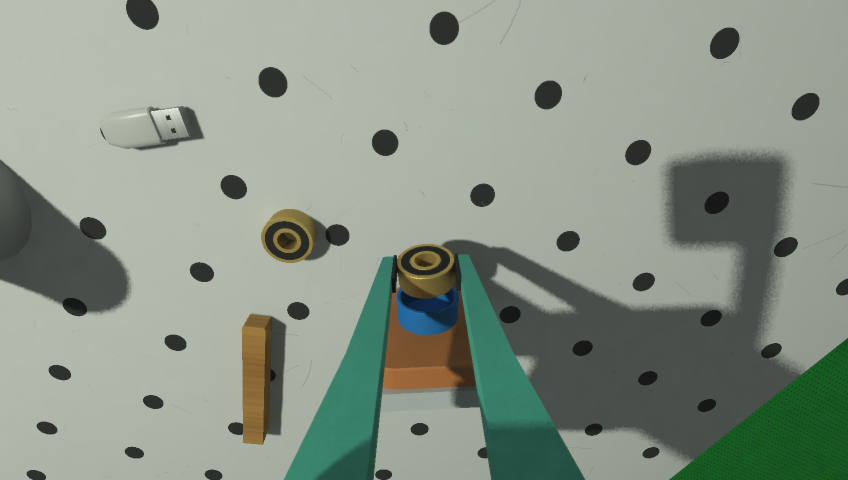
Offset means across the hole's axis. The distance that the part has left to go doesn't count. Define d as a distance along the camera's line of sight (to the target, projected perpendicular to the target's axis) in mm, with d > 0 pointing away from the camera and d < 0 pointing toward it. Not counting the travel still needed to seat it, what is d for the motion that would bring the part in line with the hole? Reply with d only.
5.9

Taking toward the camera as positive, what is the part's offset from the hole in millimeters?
5.9 mm

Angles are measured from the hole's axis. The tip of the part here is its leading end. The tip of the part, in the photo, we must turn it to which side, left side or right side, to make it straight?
left

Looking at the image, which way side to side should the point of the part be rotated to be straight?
Left

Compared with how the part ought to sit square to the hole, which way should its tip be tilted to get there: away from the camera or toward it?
Toward it

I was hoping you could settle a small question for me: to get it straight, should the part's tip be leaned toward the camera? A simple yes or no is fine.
Yes
